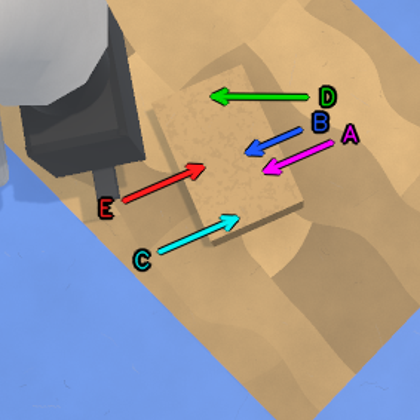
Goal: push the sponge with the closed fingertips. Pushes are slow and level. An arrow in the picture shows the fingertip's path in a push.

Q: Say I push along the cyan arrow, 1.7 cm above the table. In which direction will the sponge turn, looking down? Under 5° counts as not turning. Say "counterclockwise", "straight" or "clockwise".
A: counterclockwise
